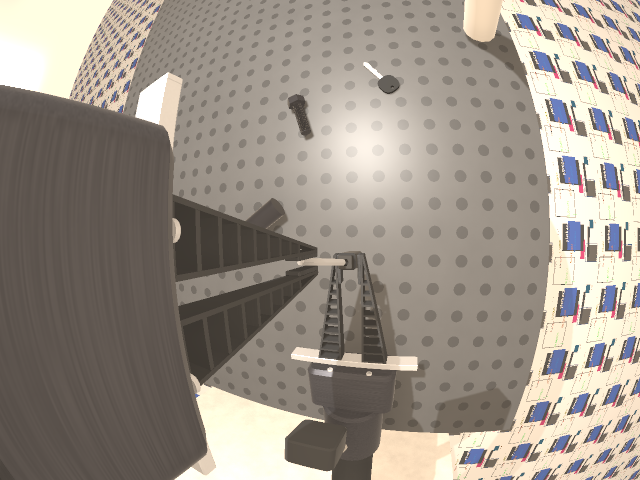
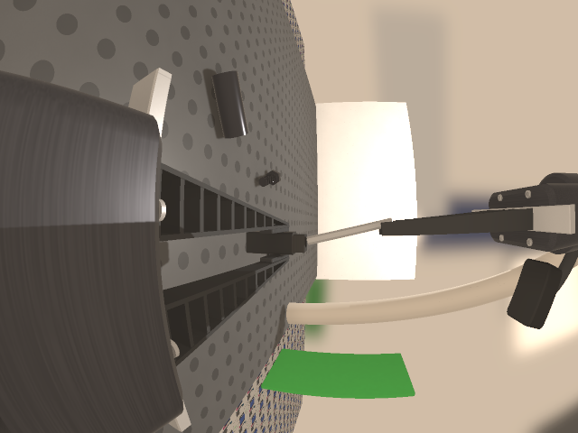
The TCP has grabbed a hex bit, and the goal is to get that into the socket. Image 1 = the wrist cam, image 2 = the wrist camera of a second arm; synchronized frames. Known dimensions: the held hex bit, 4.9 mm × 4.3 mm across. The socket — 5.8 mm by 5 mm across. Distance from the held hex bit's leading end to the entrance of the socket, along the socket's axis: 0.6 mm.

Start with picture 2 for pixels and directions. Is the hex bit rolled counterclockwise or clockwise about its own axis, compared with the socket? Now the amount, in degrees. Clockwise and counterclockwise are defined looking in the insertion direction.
Hard to tell from this view: somewhere between 17° clockwise and 17° counterclockwise. I'd look again from closer, or from another side.
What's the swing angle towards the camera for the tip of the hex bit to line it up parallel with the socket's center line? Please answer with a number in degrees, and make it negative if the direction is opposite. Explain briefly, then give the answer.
If it were straight, the hex bit would be seen about 81° from end-on
It's seen about 85° from end-on
Its back end leans 85 - 81 = 4° away from the camera, so its tip points towards the camera
=> -4
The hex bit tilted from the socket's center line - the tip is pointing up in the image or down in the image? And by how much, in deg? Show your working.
Tip at [307, 241]
30 mm back along its center line: [357, 229]
If it were straight, that would be at [358, 241]
The difference has a component of 11.8 px up in the image
At about 1.74 px/mm, that's 11.8 / 1.74 = 6.8 mm
Its back end leans asin(6.8 / 30) = 13° that way, so its tip points down in the image
=> 13° down
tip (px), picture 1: [342, 262]
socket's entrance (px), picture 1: [344, 262]
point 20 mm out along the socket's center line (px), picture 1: [337, 265]
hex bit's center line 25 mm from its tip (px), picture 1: [325, 261]
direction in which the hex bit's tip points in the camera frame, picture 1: [0.52, 0.08, 0.85]
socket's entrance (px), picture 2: [306, 243]
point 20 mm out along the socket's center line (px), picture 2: [340, 243]
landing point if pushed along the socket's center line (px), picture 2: [306, 241]
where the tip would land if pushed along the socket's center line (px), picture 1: [343, 262]
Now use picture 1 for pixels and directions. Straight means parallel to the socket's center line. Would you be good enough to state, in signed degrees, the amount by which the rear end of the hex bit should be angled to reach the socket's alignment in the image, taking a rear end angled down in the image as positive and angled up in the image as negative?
+5°
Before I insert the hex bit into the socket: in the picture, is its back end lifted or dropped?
Lifted
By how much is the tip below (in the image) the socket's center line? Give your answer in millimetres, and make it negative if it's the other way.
-0.1
